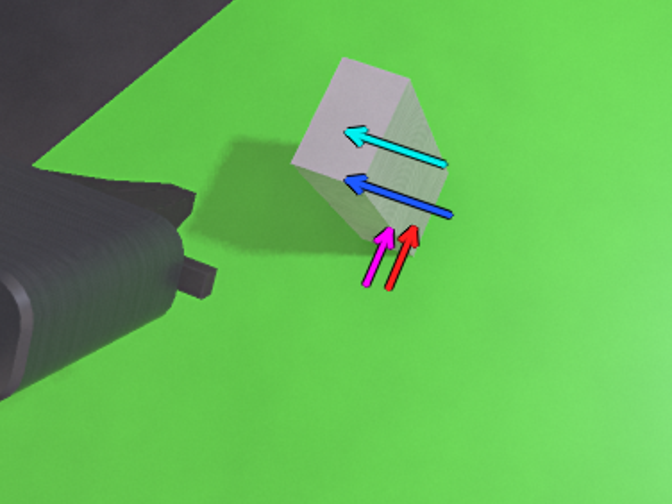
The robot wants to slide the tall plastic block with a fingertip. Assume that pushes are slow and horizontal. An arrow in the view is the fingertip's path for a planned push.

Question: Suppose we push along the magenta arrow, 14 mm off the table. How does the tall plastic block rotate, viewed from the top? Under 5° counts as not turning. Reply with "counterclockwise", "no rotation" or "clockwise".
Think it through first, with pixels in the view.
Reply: The push goes from (366, 284) to (389, 230).
In the view, it goes mostly up.
The center of mass is at (382, 169). Projected to the push's height, it's at (400, 197).
The push's line passes through the center of mass.
Pushing up, through the center of mass, slides it with almost no turn.
Answer: no rotation
